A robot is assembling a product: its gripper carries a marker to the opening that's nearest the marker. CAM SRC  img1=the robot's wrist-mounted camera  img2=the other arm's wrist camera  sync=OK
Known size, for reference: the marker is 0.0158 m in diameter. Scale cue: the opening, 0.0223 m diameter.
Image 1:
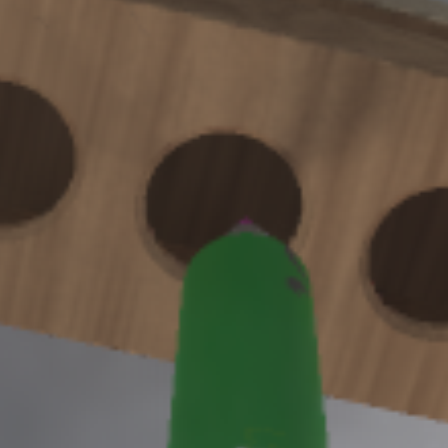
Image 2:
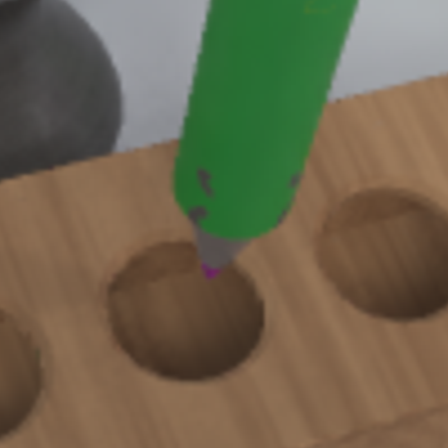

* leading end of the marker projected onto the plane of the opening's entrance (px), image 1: (245, 209)
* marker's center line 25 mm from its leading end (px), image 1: (246, 301)
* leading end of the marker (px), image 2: (209, 274)
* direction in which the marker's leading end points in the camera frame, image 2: [-0.18, 0.44, 0.88]
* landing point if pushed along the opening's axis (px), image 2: (204, 293)
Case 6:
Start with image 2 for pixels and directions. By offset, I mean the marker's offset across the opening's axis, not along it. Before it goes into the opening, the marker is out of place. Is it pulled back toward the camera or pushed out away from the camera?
Pushed out
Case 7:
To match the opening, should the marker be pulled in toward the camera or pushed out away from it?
Pulled in
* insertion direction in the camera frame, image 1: [0.02, -0.46, 0.89]
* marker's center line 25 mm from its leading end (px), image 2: (236, 176)
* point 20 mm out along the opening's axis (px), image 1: (222, 267)
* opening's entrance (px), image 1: (223, 210)
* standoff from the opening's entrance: 5.5 mm
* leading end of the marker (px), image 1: (246, 223)
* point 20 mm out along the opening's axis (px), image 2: (206, 230)
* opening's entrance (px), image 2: (187, 304)
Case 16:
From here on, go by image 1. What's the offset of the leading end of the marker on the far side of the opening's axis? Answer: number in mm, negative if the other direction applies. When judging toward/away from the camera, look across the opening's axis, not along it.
-0.2
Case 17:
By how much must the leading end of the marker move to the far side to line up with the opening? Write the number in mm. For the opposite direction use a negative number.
0.2
